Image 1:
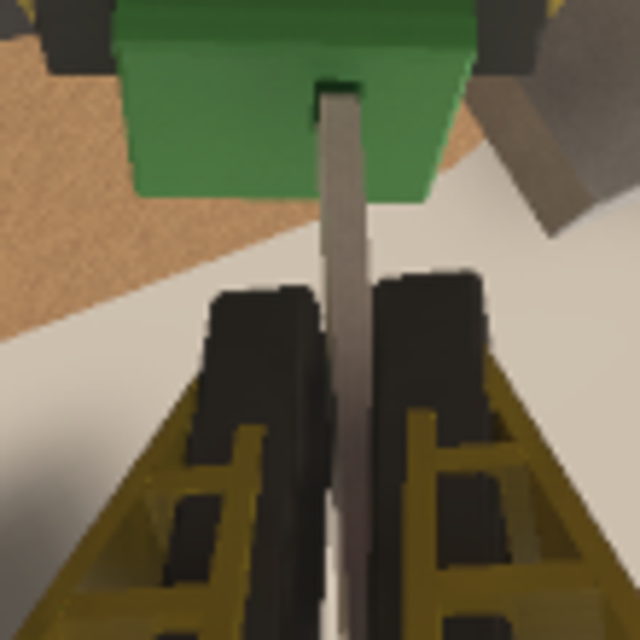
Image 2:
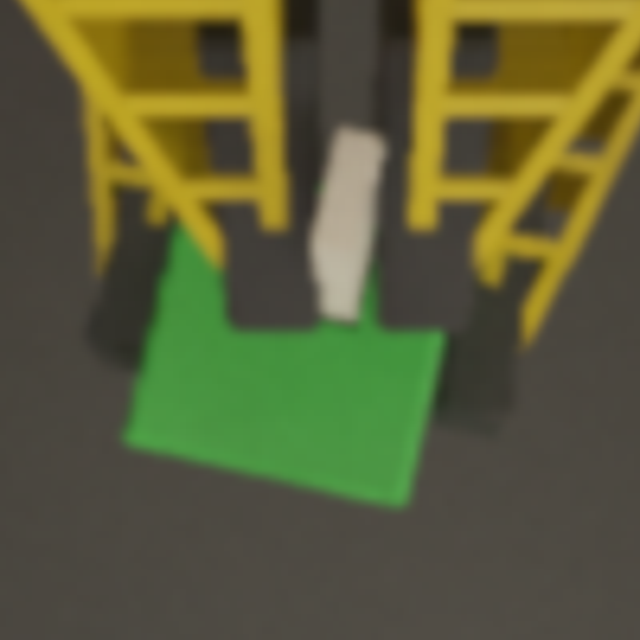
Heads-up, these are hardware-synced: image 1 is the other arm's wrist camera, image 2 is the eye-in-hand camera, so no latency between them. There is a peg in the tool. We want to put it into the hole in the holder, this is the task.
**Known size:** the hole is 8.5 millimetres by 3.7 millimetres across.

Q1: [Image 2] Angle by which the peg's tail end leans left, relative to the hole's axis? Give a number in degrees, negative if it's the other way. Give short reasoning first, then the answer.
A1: Leading end at (347, 276)
30 mm back along its center line: (347, 219)
If it were straight, that would be at (331, 217)
The difference has a component of 15.8 px right
At about 14.17 px/mm, that's 15.8 / 14.17 = 1.1 mm
Its tail end leans asin(1.1 / 30) = 2° that way, so its leading end points left
Final answer: -2
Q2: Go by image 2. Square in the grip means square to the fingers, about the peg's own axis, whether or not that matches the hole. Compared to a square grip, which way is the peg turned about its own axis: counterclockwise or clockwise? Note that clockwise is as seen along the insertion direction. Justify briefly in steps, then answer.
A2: Across its leading end, its midline runs from (332, 272) to (362, 279)
Square in the fingers, that would run from (332, 276) to (362, 276)
So it's rolled about 13° clockwise
Final answer: Clockwise
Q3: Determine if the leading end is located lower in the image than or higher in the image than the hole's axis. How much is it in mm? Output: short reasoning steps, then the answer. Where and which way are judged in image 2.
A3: Leading end at (347, 276), hole at (347, 279)
Gap along the axis ≈ 1.2 mm
Pushed straight in, it lands at (348, 277)
Its miss has a component of 1.1 px up in the image
Scale that way ≈ 10.85 px/mm
Offset = 1.1 / 10.85 = 0.1 mm
Final answer: Higher, 0.1 mm
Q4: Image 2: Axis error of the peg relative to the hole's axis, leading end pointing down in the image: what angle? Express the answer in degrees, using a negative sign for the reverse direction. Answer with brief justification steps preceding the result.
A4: Leading end at (347, 276)
30 mm back along its center line: (347, 219)
If it were straight, that would be at (331, 217)
The difference has a component of 2.6 px down in the image
At about 13.96 px/mm, that's 2.6 / 13.96 = 0.2 mm
Its tail end leans asin(0.2 / 30) = 0° that way
Final answer: 0
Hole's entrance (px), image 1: (336, 106)
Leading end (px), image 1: (336, 119)
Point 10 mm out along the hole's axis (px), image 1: (338, 229)
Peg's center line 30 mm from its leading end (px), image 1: (359, 539)
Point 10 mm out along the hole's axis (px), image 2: (343, 262)
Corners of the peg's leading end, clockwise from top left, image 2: (342, 232), (371, 238), (353, 320), (323, 313)
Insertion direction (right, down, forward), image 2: [0.01, 0.15, 0.99]
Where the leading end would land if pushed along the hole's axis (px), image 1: (336, 105)
